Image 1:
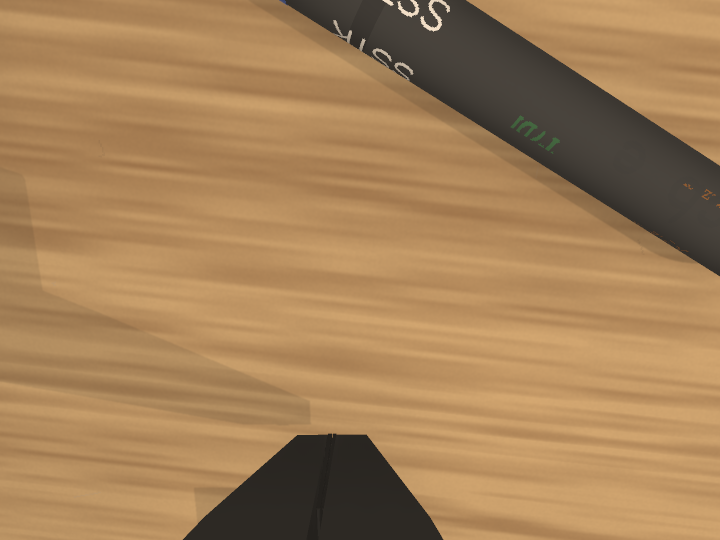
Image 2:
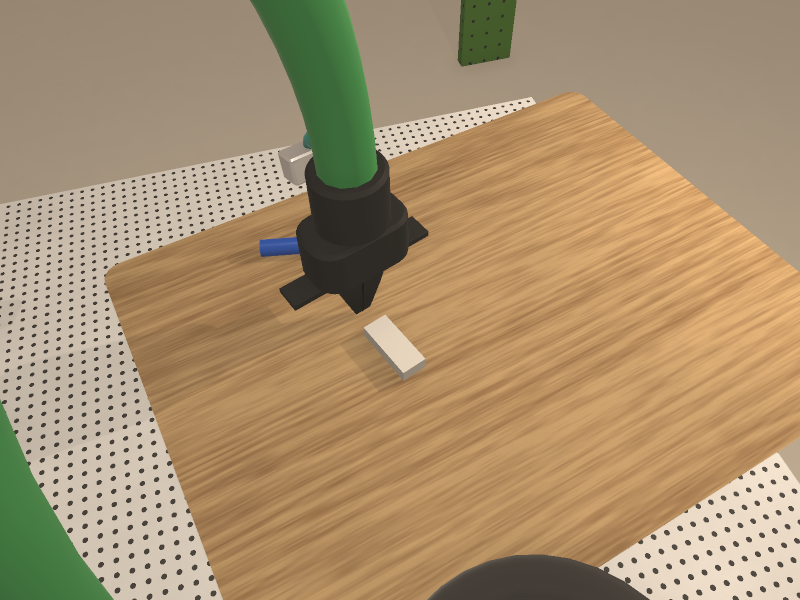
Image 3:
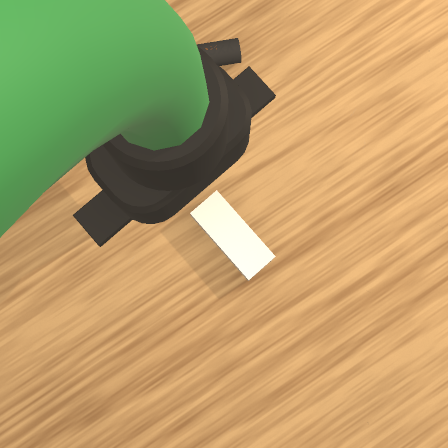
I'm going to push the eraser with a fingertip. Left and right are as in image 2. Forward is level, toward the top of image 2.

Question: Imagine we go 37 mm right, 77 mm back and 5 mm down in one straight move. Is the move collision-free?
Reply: No.
